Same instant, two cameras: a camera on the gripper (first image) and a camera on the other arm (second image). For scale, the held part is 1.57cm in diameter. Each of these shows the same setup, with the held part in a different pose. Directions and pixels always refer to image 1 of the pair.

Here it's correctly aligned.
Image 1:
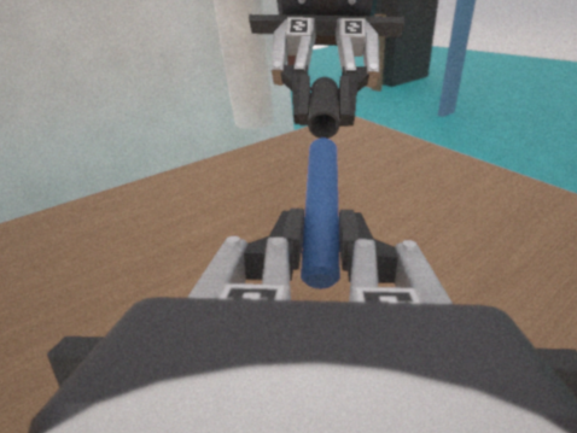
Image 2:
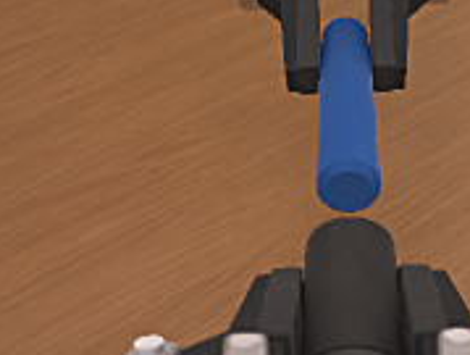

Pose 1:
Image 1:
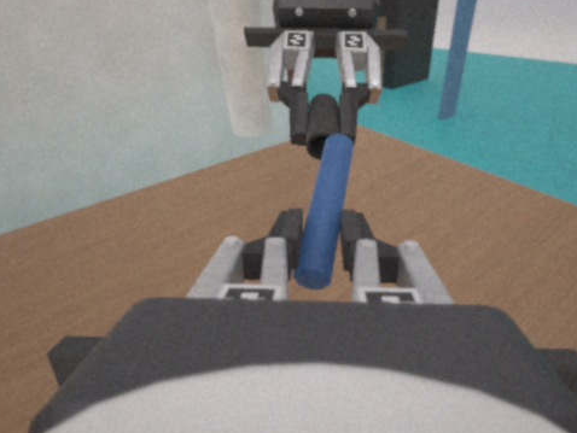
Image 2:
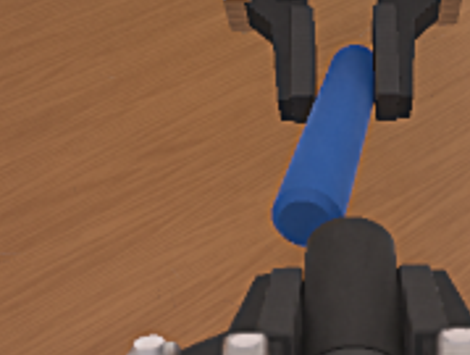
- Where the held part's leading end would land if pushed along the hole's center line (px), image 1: (339, 139)
